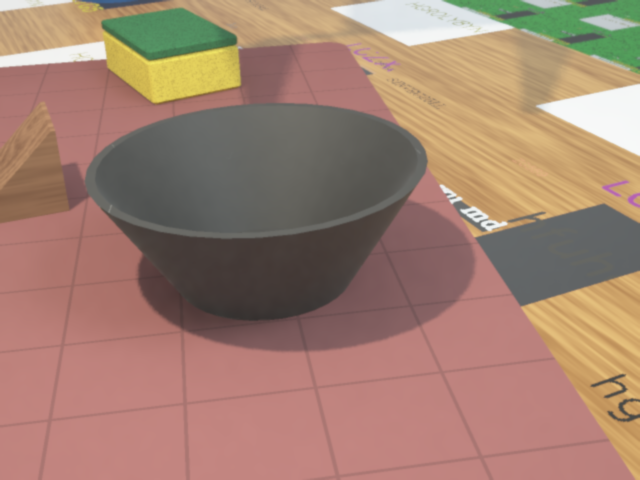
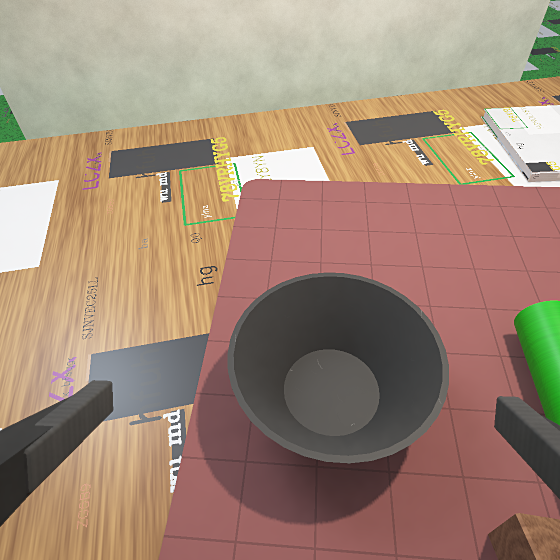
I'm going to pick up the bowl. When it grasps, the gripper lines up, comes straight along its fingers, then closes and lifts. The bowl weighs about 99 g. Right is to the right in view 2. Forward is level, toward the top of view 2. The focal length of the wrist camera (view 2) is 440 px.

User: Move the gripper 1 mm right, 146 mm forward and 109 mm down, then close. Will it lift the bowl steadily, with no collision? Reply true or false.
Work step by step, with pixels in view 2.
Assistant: Open fingertips: [215, 277] and [371, 281]
Their height above the table: 33 mm
Way in: a finger hits the bowl at [385, 290].
Answer: false

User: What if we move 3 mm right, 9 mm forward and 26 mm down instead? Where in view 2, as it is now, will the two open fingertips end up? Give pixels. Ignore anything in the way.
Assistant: [152, 408] and [469, 421]

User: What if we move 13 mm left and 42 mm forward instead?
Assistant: [108, 287] and [416, 295]
